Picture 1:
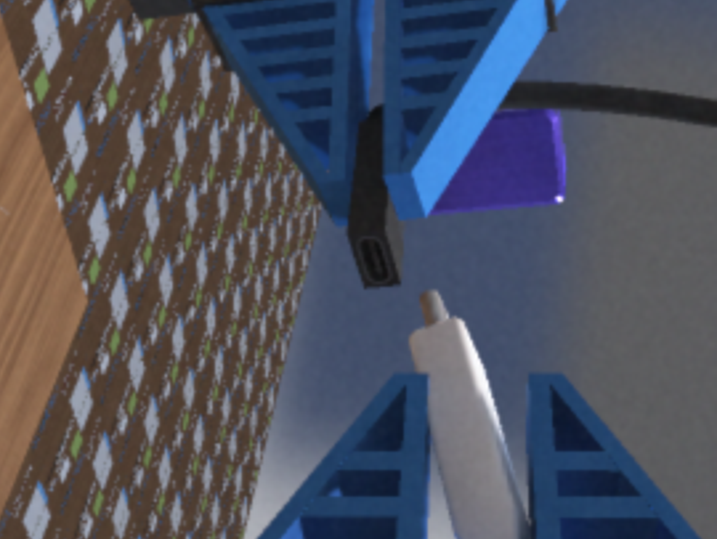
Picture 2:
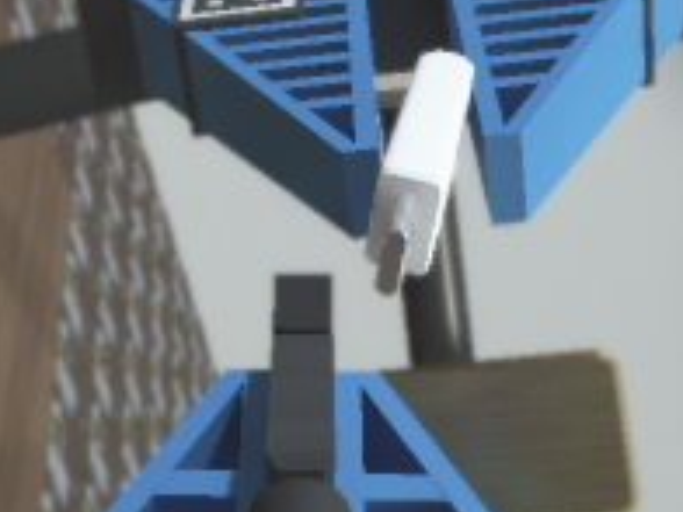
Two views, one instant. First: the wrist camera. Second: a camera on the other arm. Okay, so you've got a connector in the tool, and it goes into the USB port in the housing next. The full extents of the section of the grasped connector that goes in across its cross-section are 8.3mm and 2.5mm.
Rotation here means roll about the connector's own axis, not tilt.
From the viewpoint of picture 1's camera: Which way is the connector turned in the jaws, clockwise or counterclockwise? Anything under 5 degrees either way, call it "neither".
Counterclockwise

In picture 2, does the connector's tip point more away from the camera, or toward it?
Toward
